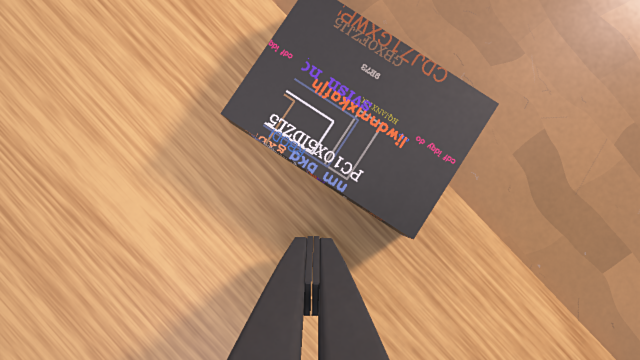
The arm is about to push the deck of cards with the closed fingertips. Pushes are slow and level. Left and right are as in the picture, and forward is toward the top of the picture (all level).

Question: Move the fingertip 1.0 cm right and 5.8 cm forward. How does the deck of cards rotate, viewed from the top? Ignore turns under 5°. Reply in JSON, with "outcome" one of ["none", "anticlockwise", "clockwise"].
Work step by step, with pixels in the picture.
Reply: The push goes from (313, 250) to (339, 101).
In the picture, it goes mostly up.
The center of mass is at (357, 114).
The push's line passes left of the center of mass.
Pushing up, left of the center of mass, turns it clockwise.
Answer: {"outcome": "clockwise"}

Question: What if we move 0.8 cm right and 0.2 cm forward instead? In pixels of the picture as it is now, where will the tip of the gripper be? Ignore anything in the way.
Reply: (333, 244)

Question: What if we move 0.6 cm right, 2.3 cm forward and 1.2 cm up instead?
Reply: (329, 188)
